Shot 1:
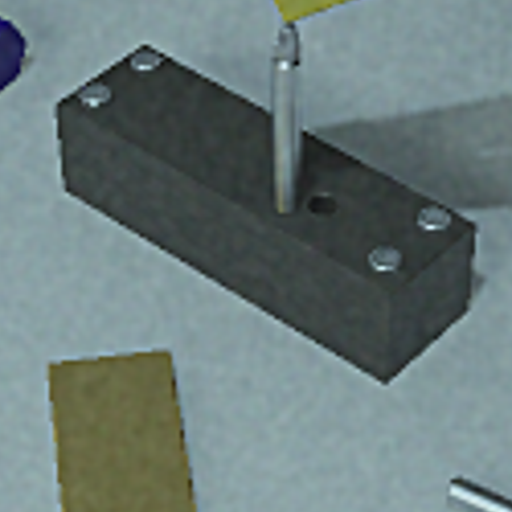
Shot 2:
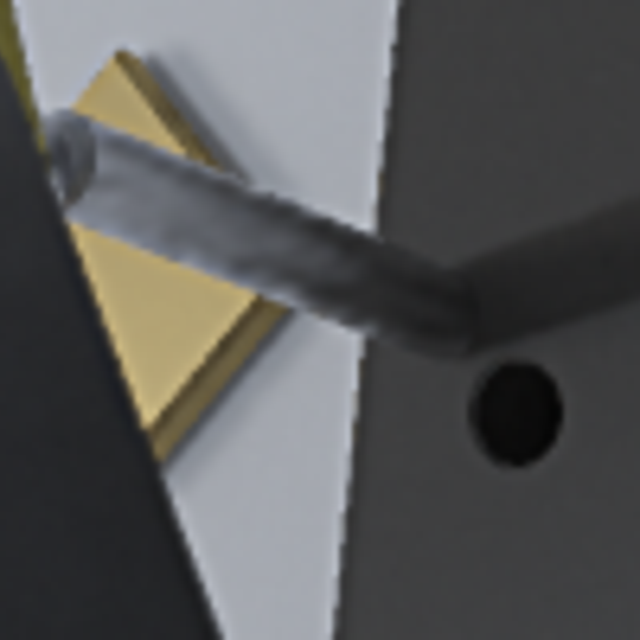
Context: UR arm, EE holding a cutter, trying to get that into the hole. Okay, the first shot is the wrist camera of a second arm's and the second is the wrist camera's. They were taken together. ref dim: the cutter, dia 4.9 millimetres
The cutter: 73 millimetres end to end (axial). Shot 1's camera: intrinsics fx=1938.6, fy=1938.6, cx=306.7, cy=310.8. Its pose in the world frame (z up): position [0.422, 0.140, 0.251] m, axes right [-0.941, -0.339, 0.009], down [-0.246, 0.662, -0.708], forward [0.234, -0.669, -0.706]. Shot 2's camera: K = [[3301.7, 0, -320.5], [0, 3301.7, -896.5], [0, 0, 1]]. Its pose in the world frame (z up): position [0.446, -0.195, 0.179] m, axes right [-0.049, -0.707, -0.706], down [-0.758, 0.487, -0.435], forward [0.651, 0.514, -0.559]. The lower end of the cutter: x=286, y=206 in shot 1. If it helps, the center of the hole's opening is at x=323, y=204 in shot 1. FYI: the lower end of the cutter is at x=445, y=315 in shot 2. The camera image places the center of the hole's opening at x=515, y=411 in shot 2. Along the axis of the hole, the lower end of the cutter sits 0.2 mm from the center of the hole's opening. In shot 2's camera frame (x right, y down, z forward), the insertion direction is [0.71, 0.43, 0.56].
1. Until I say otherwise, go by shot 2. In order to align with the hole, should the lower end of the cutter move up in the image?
no
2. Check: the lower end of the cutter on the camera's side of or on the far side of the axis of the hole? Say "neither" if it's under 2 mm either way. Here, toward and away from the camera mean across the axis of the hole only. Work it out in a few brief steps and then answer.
Shot 2: leading end at x=445, y=315, hole at x=515, y=411
Shot 1: leading end at x=286, y=206, hole at x=323, y=204
Let g be the gap along the axis, d the offset away from shot 2's camera, and s the offset downward in shot 2
s ≈ -3.3 mm
In shot 2 it looks 4.7 mm out along the axis: 0.57 g + 0.82 d + 0.01 s = 4.7
In shot 1 it looks -0.5 mm out along the axis: 0.75 g - 0.41 d - 0.53 s = -0.5
Solving: g = 0.1 mm, d = 5.7 mm
Answer: far side
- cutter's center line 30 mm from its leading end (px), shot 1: x=286, y=71
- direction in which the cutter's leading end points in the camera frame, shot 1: [-0.01, 0.71, 0.71]
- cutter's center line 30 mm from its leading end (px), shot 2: x=91, y=174
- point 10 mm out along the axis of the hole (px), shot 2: x=404, y=369
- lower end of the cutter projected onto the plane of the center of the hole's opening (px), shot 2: x=447, y=315
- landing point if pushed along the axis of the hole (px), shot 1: x=286, y=206
